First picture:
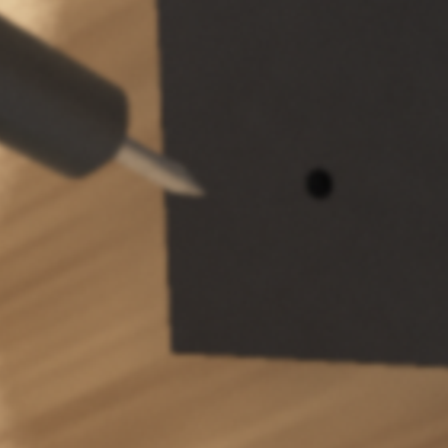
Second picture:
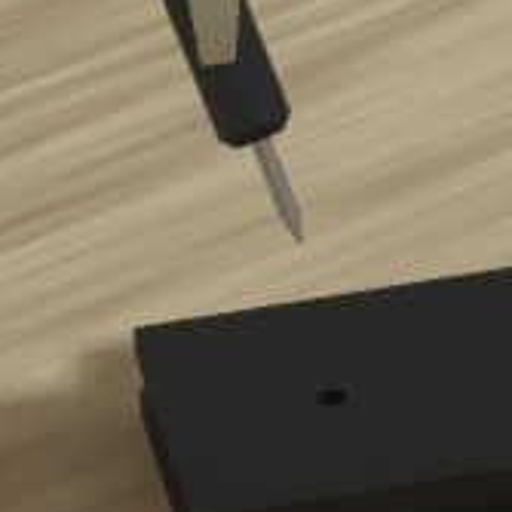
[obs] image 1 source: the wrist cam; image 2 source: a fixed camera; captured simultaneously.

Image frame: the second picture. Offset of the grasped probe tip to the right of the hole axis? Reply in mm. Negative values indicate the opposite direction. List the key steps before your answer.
Tip at (301, 244), hole at (331, 397)
Gap along the axis ≈ 26.0 mm
Pushed straight in, it lands at (311, 395)
Its miss has a component of 19.9 px to the left
Scale that way ≈ 6.79 px/mm
Offset = 19.9 / 6.79 = 2.9 mm
Answer: -2.9

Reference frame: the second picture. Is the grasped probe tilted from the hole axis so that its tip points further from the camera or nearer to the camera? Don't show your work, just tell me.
nearer

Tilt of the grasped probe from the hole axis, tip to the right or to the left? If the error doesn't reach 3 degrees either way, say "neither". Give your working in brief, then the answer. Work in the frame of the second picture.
Tip at (301, 244)
20 mm back along its center line: (250, 115)
If it were straight, that would be at (293, 122)
The difference has a component of 43.4 px to the left
At about 7.04 px/mm, that's 43.4 / 7.04 = 6.2 mm
Its rear end leans asin(6.2 / 20) = 18° that way, so its tip points to the right
Answer: right

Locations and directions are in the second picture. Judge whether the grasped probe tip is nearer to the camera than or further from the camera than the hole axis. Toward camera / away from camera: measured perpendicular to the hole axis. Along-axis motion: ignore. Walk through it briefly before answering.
The second picture: tip at (301, 244), hole at (331, 397)
The first picture: tip at (203, 194), hole at (319, 184)
Let g be the gap along the axis, d the offset away from the second picture's camera, and s the offset to the right in the second picture
s ≈ -2.9 mm
In the second picture it looks 22.3 mm out along the axis: 0.84 g + 0.55 d = 22.3
In the first picture it looks -2.0 mm across the axis (down is positive): -0.93 d + 0.38 s = -2.0
Solving: g = 25.9 mm, d = 1.0 mm
Answer: further
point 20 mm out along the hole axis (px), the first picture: (248, 200)
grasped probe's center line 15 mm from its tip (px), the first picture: (112, 143)
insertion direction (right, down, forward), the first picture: [0.37, -0.01, 0.93]
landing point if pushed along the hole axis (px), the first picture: (300, 173)
